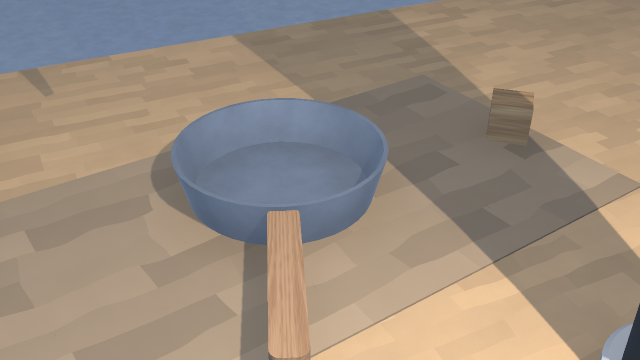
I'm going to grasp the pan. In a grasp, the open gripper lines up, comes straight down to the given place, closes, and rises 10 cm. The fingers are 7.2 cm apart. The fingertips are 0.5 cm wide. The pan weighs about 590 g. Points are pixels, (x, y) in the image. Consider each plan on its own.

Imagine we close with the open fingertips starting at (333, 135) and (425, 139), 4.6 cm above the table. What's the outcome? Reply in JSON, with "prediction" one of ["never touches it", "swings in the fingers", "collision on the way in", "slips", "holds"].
{"prediction": "never touches it"}

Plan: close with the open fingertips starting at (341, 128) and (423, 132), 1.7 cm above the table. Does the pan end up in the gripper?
No
